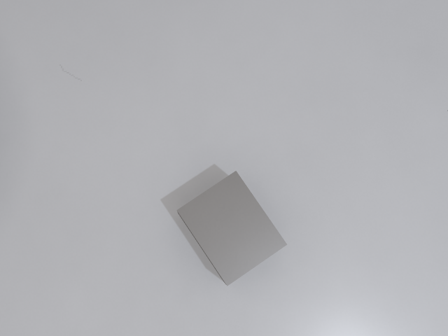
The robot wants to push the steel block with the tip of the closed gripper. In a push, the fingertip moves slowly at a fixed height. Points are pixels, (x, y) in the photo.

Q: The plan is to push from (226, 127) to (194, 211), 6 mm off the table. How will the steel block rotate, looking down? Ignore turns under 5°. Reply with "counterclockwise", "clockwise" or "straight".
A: counterclockwise
